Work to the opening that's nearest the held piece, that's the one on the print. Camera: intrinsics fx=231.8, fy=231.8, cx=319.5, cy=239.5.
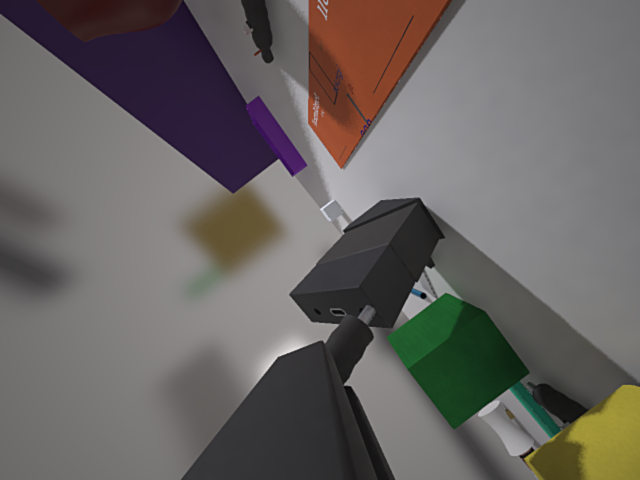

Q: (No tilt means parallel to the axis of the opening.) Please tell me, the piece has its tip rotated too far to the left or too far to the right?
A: Too far to the right.
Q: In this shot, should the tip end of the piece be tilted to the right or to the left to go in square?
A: It should be tilted to the left.
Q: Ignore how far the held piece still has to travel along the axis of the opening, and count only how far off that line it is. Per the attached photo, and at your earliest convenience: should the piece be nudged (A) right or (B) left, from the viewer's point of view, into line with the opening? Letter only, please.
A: B
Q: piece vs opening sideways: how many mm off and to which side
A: 1 mm, right
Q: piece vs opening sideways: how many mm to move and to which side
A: 1 mm, left
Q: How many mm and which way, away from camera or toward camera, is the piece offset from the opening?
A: 5 mm toward the camera.
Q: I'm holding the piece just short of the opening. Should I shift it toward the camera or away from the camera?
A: I should shift it away from the camera.
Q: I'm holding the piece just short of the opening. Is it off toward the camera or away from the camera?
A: It's off toward the camera.
